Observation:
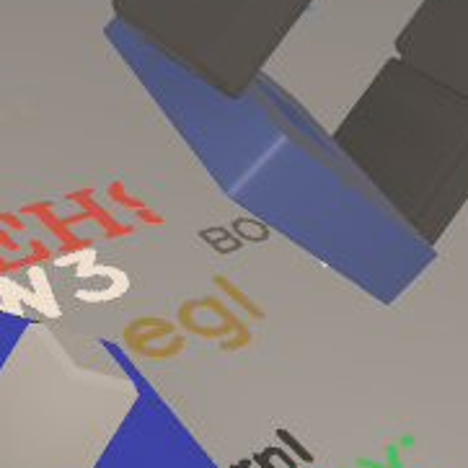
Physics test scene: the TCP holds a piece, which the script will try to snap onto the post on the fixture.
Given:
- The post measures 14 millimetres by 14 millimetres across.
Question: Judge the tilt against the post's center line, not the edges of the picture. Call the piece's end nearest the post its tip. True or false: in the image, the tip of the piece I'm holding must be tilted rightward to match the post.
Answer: True
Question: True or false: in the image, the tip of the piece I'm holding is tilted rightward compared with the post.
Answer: False
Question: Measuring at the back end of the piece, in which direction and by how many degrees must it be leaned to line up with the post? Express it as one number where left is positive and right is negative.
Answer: +12°
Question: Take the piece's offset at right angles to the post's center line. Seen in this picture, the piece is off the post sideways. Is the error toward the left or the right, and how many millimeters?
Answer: Toward the right, 5 mm
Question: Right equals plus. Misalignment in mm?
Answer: 5 mm
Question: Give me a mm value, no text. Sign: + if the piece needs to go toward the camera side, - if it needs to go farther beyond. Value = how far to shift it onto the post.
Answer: -3
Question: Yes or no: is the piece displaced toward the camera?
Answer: Yes
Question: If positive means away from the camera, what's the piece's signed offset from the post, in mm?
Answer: -3 mm
